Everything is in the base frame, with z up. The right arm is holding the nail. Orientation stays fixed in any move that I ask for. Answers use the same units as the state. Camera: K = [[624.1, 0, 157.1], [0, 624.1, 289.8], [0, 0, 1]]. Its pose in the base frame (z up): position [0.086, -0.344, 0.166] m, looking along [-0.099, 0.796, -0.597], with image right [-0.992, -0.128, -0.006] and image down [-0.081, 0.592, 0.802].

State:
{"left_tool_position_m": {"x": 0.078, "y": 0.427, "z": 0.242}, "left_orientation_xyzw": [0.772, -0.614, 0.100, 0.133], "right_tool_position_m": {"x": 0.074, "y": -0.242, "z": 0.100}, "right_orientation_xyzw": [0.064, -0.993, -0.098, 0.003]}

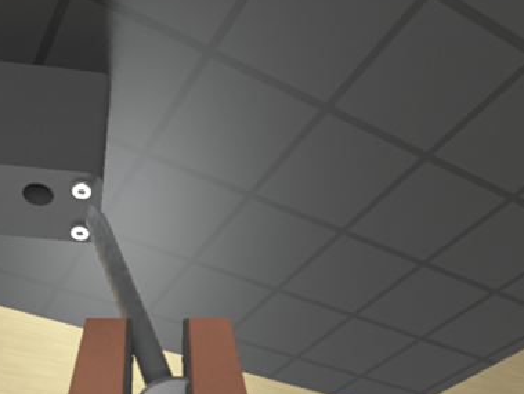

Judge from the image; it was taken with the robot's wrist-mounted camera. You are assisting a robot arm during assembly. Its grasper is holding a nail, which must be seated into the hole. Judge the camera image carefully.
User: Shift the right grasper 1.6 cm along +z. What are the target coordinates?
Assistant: {"x": 0.074, "y": -0.242, "z": 0.116}
